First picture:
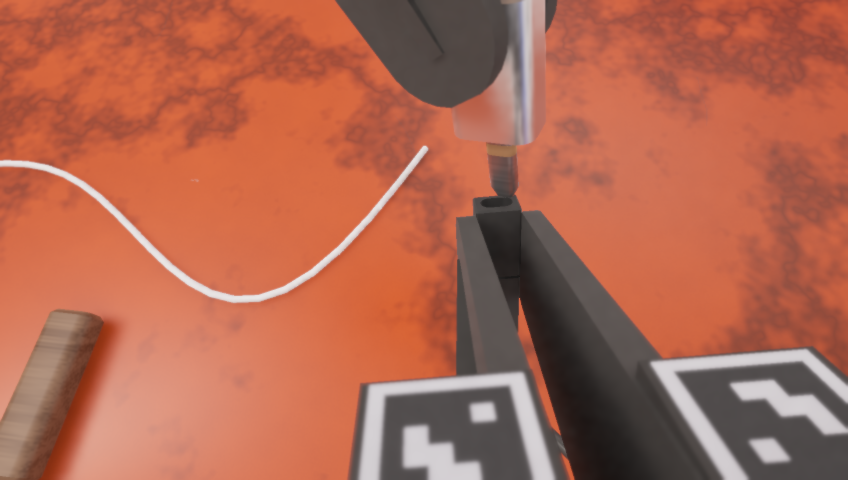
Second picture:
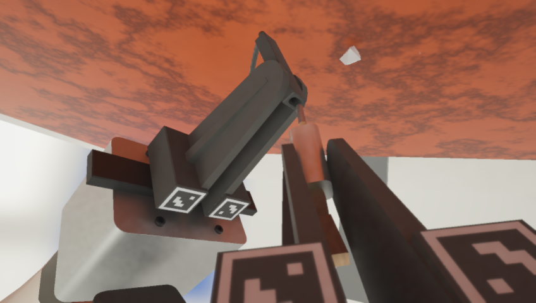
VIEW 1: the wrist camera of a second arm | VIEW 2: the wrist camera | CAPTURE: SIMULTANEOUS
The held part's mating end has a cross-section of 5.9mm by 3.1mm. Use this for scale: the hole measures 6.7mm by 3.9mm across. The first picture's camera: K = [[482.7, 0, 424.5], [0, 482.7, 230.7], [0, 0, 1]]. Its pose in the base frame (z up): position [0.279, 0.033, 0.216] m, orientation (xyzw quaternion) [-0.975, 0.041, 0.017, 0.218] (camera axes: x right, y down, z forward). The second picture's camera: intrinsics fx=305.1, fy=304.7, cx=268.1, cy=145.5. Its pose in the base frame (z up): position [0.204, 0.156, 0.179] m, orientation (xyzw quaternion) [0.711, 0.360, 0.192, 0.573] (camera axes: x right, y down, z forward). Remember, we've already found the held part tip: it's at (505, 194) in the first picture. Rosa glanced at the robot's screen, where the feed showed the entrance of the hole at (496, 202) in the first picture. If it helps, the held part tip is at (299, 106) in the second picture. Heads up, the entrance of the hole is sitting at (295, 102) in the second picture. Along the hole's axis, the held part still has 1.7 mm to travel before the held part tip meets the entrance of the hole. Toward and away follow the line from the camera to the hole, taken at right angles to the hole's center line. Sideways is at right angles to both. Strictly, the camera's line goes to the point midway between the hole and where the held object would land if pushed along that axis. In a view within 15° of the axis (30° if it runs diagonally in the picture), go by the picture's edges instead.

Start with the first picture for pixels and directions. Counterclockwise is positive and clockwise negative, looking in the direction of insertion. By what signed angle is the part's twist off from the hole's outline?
-30°
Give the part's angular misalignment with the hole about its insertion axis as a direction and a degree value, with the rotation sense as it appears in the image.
clockwise 30 deg
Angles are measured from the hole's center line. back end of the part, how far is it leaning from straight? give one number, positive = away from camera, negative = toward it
-11°
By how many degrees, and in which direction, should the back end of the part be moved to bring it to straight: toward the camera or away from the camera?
11°, away from the camera
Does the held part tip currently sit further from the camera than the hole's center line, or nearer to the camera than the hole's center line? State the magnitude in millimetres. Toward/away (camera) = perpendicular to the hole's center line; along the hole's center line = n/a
0.4 mm further
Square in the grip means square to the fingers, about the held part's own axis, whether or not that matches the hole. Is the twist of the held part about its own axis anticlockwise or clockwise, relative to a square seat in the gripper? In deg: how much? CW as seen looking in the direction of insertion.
10° anticlockwise
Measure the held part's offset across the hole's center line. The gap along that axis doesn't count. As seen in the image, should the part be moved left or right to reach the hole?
Left
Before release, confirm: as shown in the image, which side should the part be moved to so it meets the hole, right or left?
Left
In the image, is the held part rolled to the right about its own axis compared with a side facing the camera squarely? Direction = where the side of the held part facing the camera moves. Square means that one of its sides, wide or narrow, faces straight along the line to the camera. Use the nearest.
no
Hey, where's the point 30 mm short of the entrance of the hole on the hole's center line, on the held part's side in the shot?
(496, 52)
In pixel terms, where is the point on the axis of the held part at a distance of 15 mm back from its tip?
(500, 131)
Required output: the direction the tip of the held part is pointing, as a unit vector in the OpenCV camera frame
[0.18, 0.73, 0.66]
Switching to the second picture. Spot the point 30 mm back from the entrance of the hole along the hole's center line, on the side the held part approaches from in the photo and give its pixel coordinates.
(322, 158)
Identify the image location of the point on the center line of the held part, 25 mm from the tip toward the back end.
(309, 156)
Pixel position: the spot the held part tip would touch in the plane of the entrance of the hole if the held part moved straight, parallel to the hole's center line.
(297, 103)
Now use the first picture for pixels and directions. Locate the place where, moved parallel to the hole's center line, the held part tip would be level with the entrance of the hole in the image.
(505, 201)
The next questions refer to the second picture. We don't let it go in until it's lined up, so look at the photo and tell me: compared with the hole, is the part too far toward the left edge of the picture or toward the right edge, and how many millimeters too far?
Toward the right edge, 0.7 mm
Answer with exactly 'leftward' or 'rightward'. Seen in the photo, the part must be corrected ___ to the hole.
leftward
